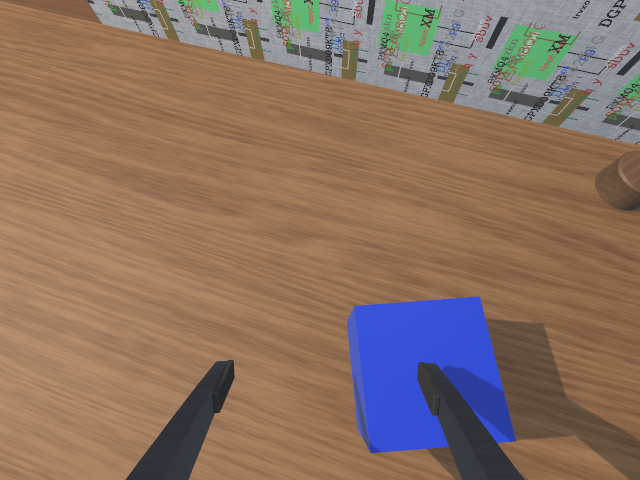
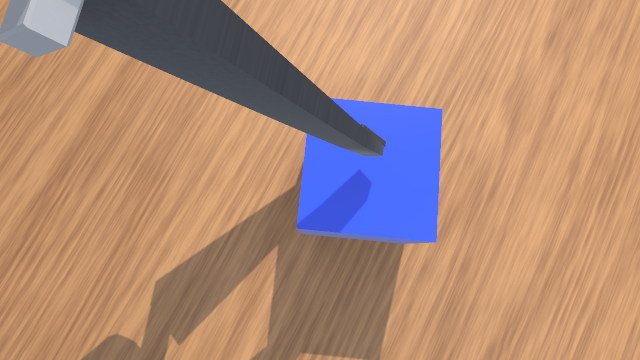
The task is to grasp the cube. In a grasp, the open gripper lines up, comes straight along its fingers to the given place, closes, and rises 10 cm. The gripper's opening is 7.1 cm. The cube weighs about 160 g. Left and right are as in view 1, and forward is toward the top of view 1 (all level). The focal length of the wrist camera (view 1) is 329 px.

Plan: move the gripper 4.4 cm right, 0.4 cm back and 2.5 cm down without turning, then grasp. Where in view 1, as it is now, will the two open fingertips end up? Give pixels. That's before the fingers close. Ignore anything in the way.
(344, 377) and (502, 379)

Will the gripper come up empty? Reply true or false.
false

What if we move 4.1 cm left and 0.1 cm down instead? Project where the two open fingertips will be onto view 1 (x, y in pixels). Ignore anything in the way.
(132, 368) and (312, 370)

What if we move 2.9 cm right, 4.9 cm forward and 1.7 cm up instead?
(307, 234) and (490, 235)
